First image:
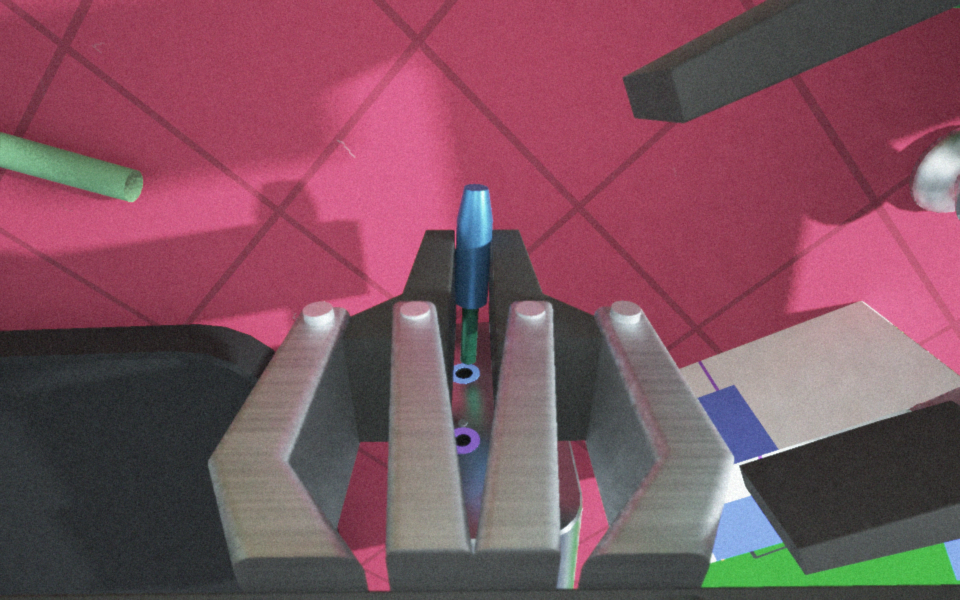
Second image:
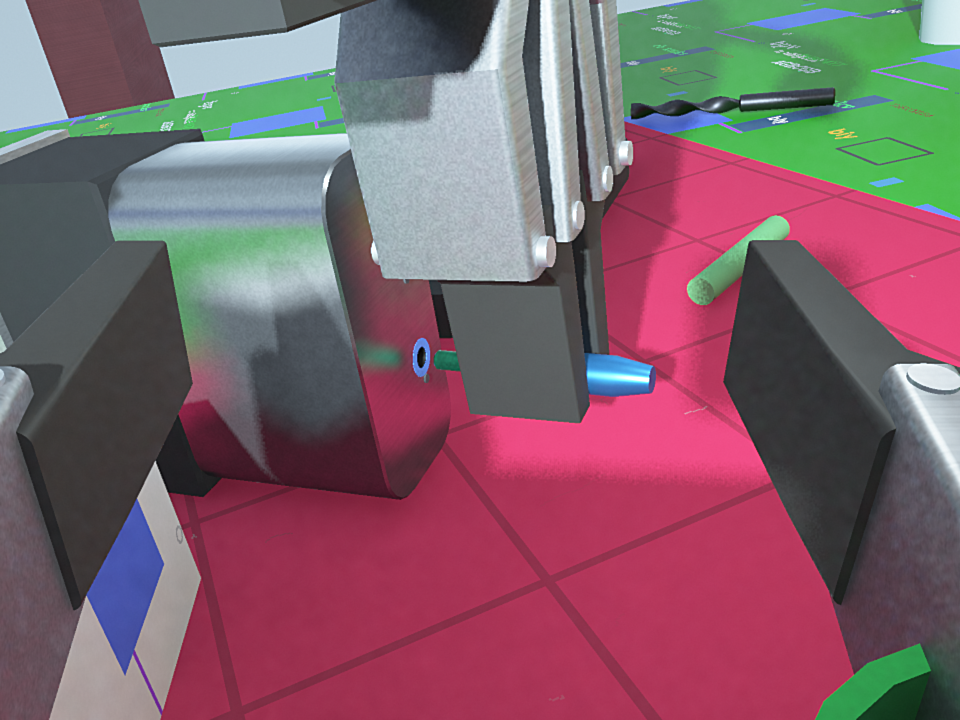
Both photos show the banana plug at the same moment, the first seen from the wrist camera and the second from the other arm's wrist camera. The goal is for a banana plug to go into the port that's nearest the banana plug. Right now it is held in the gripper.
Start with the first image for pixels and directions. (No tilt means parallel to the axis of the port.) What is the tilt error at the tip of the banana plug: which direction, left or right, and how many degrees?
Left, 4°
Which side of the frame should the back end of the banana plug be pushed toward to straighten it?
Left
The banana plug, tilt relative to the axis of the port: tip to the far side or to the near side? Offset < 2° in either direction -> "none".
none
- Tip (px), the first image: [467, 361]
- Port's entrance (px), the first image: [463, 373]
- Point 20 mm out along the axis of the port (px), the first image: [460, 306]
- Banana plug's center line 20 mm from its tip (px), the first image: [471, 292]
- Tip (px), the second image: [436, 359]
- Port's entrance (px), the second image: [421, 357]
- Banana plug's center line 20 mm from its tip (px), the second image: [525, 367]
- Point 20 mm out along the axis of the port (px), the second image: [511, 362]
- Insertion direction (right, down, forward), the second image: [-0.92, -0.05, 0.38]
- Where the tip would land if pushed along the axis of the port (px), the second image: [418, 358]
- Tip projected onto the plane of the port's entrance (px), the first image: [468, 374]
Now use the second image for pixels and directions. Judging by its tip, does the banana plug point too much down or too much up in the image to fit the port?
up
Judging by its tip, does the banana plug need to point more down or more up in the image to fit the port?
down
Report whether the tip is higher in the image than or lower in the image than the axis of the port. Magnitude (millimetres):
0 mm
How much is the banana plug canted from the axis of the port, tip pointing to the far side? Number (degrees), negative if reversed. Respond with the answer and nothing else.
4
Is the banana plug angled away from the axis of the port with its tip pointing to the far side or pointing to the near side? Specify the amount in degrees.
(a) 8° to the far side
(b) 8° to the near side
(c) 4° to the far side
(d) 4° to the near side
c
